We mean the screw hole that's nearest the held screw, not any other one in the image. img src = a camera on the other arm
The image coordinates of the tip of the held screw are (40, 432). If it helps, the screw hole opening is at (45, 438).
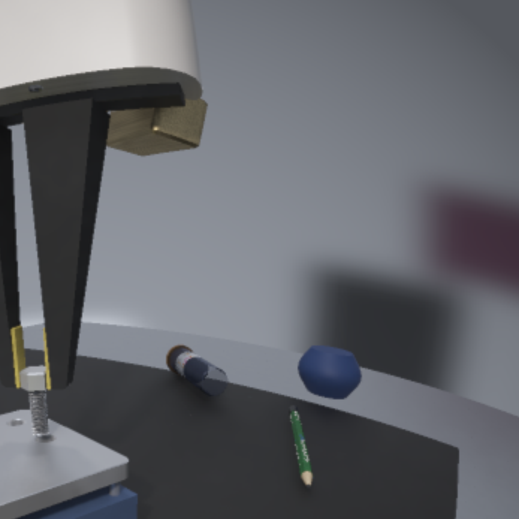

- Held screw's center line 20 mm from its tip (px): (37, 392)
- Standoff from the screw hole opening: 2.4 mm
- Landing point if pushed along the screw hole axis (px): (40, 437)
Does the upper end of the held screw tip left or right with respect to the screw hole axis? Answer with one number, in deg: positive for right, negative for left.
0.2
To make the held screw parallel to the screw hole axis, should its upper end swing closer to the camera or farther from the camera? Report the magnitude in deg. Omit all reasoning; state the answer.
2.3° farther
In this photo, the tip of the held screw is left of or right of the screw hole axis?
Left
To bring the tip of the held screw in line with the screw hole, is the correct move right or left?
Right
